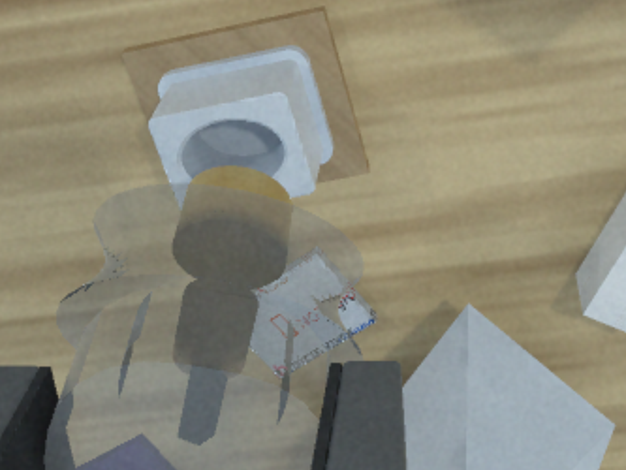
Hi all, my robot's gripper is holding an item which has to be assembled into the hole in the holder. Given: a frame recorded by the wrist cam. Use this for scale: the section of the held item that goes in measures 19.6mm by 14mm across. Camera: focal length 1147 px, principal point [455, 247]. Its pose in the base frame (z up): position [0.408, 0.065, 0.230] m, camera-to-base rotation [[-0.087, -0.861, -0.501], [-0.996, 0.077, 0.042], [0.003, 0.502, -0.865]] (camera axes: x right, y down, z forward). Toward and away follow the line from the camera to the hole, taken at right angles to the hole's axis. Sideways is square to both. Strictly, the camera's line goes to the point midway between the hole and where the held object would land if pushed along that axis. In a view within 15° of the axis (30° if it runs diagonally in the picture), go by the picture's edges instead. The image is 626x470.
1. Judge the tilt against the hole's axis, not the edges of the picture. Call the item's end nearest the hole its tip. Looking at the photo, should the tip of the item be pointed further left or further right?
It should be pointed further right.

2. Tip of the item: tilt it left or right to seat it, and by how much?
Right by 4.1°

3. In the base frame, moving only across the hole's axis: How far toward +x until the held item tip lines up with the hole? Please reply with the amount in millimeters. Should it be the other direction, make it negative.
1.3

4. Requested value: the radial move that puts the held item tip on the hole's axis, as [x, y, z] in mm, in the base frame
[1.3, 3.8, 0.0]

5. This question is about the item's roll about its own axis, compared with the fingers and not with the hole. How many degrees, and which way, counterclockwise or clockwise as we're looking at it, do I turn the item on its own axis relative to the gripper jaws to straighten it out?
17.2 degrees counterclockwise

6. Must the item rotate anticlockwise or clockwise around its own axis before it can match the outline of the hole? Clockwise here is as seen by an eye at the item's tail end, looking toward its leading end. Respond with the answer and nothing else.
anticlockwise

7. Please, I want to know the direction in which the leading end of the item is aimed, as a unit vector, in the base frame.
[0.04, 0.06, -1.00]

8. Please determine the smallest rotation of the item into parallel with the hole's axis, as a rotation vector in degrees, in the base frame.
[-3, 2, 0]

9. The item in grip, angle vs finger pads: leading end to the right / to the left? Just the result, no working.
left
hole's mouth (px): [232, 157]
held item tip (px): [240, 197]
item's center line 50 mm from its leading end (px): [209, 362]
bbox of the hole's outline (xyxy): [180, 121, 284, 192]
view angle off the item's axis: 30.2°
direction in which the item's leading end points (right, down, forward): [-0.06, -0.53, 0.84]
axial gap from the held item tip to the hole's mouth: 15.2 mm
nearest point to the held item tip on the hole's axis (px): [218, 193]
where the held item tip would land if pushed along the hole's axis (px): [252, 162]
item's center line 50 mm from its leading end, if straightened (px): [187, 353]
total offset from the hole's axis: 4.1 mm
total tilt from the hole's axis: 4.1°
